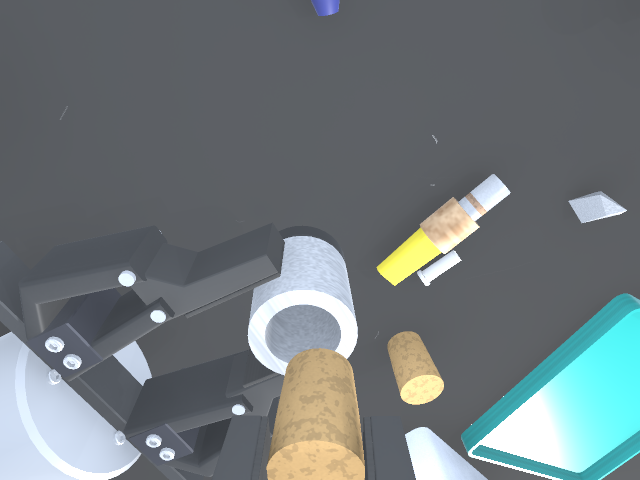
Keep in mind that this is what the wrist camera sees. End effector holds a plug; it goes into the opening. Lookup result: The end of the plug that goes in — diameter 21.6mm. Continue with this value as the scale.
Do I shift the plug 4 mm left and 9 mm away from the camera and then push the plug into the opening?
No. That move goes the wrong way. Swing the plug's back end 4° right, pivoting on its leading end. Move the plug 4 mm left and 9 mm towards the camera. Then push it straight in.
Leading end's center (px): [319, 374]
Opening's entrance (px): [303, 335]
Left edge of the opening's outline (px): [264, 337]
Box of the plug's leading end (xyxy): [286, 348, 353, 399]
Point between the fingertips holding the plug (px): [317, 446]
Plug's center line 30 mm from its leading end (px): [316, 466]
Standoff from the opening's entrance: 7 mm
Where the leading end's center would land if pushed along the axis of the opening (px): [318, 358]
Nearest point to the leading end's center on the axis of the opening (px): [303, 351]
